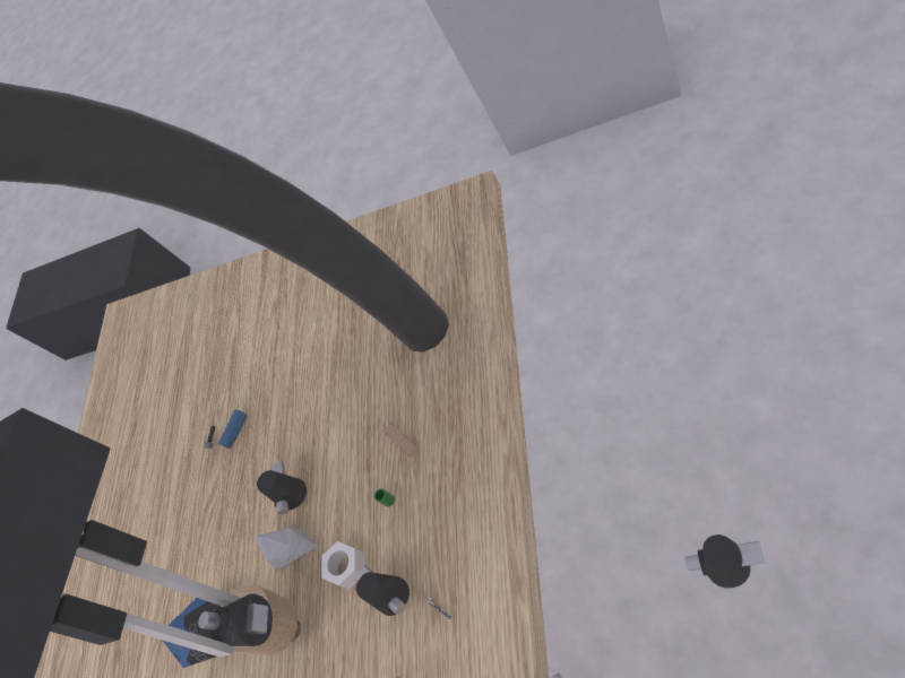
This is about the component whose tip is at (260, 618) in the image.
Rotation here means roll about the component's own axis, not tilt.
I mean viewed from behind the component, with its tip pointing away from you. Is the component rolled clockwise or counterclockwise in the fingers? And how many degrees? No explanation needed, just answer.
clockwise, 7.6 degrees
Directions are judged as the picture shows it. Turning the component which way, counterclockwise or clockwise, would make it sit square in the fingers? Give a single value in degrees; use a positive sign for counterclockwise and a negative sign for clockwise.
-7.6
